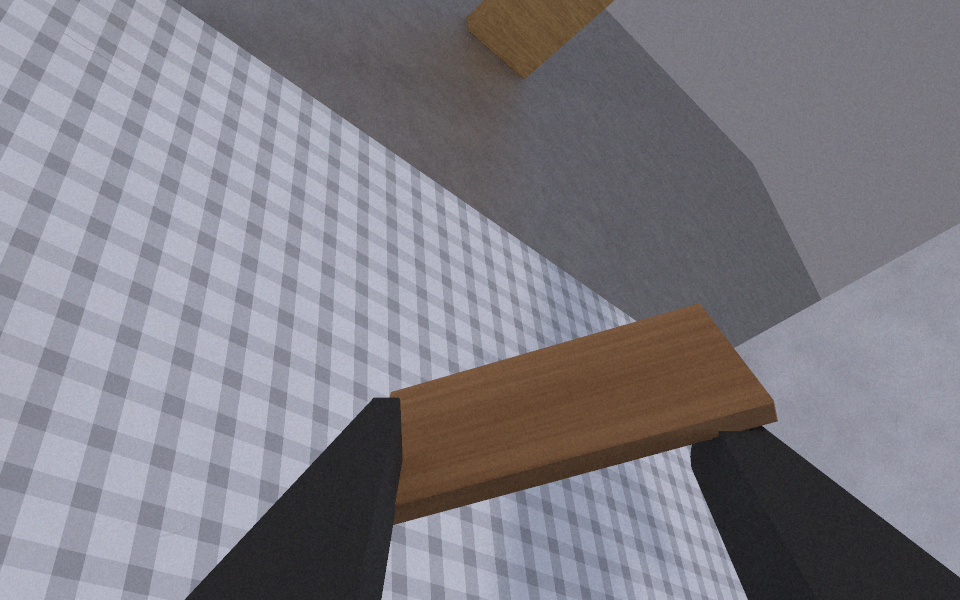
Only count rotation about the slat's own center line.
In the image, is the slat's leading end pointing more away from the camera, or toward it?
away
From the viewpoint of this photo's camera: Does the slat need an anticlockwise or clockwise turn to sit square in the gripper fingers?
clockwise
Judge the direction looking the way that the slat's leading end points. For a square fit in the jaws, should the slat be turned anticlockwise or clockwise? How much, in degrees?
clockwise, 17°
